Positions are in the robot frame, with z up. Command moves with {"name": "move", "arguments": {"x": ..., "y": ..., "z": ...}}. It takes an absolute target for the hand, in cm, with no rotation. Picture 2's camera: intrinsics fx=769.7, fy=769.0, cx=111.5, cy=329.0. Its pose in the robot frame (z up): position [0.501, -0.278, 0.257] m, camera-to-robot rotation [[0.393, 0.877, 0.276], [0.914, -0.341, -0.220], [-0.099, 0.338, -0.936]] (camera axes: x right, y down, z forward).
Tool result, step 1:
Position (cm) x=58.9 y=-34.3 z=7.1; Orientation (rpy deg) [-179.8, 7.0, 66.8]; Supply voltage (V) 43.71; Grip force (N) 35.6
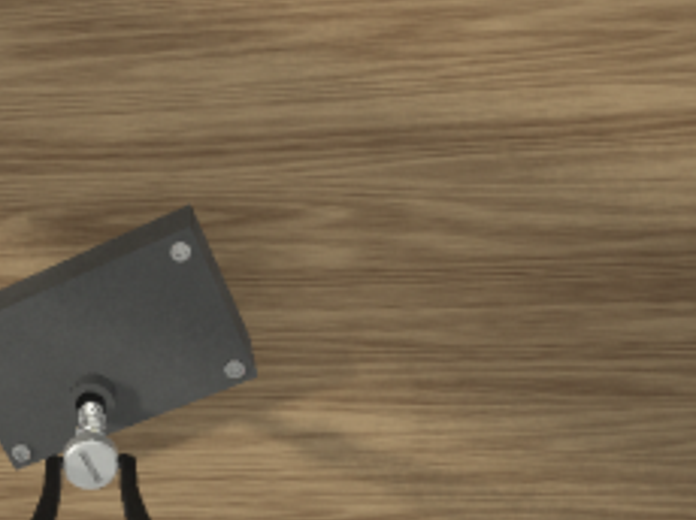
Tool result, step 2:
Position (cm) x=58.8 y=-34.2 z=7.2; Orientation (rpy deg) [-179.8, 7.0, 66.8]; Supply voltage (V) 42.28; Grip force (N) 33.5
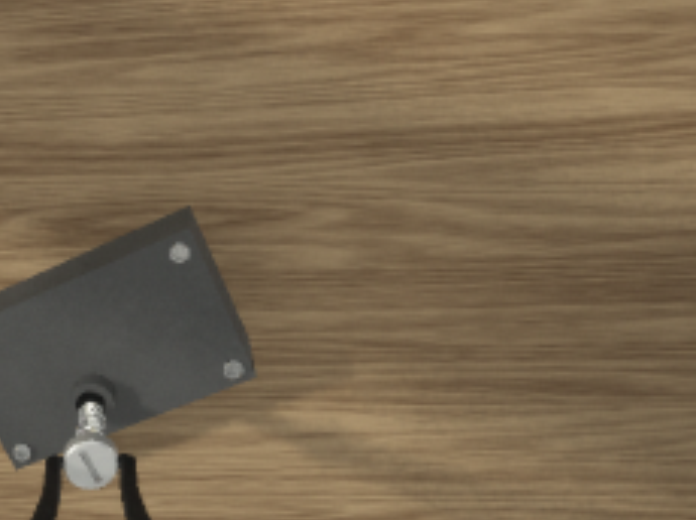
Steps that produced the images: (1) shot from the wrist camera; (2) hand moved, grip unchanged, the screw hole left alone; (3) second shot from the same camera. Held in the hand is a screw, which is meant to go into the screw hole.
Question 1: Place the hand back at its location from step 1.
{"name": "move", "arguments": {"x": 58.9, "y": -34.3, "z": 7.1}}

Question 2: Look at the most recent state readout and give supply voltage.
42.28 V

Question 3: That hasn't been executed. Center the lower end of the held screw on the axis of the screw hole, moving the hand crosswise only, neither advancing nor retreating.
{"name": "move", "arguments": {"x": 58.6, "y": -34.2, "z": 7.2}}
